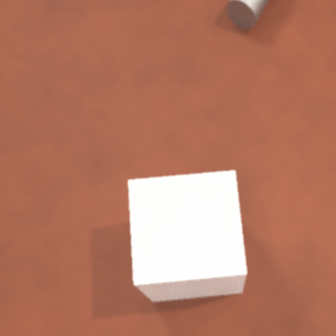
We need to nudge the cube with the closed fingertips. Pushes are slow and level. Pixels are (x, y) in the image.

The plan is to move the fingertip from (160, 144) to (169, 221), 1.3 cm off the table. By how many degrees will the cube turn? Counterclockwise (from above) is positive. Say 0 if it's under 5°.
34

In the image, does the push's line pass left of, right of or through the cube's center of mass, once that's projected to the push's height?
Left of it

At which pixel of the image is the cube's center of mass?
(190, 241)

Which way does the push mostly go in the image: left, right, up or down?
down
